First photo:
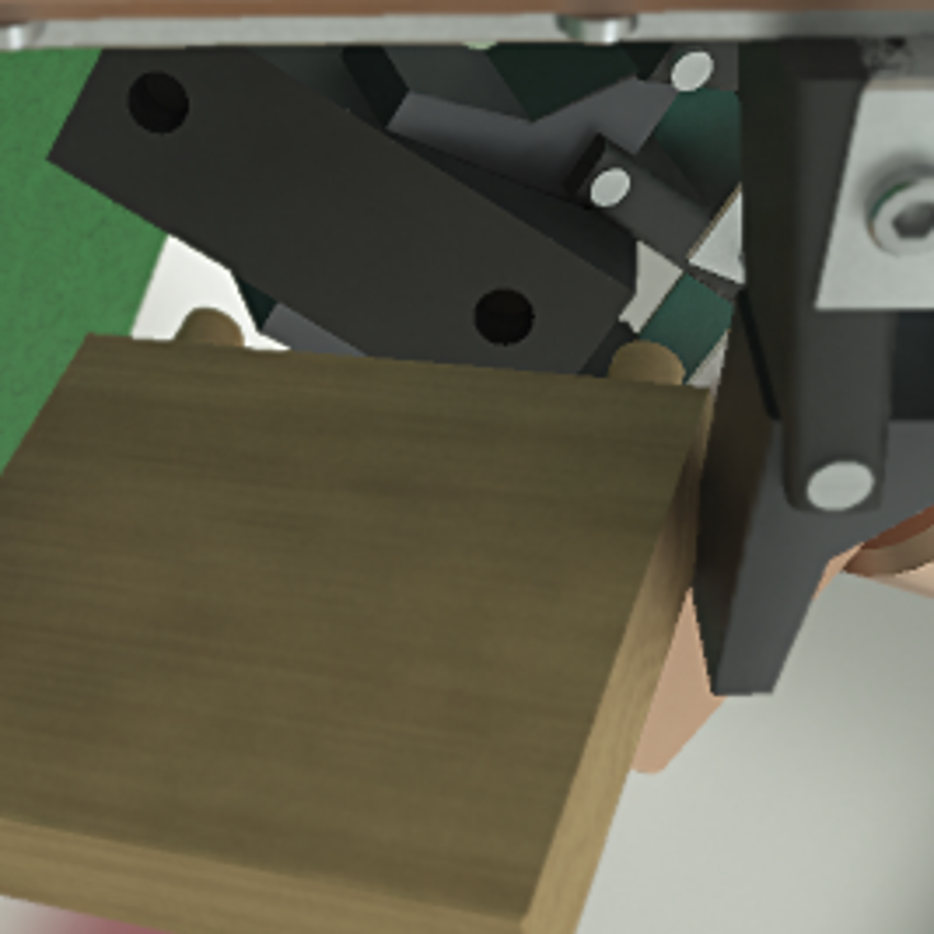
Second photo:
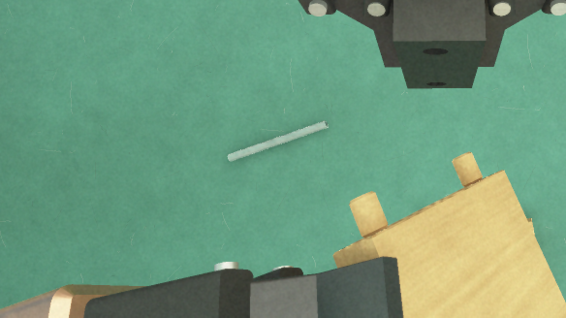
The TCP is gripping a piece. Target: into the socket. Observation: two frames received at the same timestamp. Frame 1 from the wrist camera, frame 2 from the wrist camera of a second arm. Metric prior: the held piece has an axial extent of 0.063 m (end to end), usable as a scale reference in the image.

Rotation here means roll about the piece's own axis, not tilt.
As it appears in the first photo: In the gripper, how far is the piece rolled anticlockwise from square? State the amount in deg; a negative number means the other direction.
12.5
